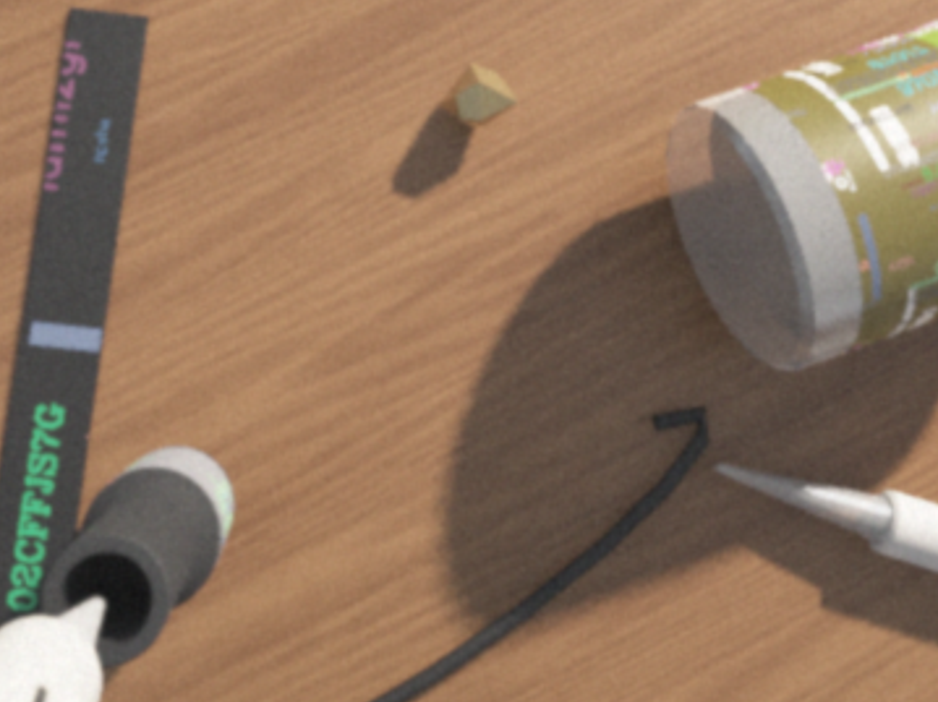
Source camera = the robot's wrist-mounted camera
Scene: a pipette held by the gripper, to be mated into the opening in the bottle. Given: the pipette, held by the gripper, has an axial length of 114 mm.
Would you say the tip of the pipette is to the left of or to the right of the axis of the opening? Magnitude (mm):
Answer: Left, 0.7 mm
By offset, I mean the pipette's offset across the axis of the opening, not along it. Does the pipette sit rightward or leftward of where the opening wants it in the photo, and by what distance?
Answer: Leftward, 0.7 mm
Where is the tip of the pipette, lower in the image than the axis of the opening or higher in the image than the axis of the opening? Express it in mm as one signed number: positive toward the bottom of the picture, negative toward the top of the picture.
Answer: -0.1
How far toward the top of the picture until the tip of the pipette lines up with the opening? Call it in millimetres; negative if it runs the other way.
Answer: -0.1
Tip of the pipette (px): (96, 605)
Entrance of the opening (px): (105, 600)
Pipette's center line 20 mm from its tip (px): (71, 637)
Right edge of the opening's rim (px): (152, 599)
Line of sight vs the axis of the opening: 14°
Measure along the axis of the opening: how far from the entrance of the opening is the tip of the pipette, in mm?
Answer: Can't tell exactly when looking along the axis: probably 0 to 13 mm. A side view would help.
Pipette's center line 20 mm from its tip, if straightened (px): (72, 637)
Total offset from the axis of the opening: 0.7 mm
